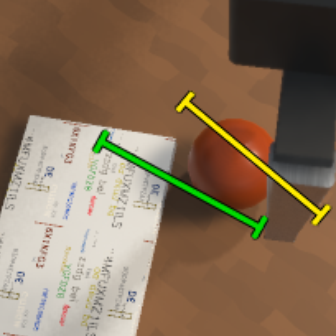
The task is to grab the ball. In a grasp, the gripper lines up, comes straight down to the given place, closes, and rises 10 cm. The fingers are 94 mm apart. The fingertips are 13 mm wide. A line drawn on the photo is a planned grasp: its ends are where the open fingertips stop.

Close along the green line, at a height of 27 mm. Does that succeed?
No
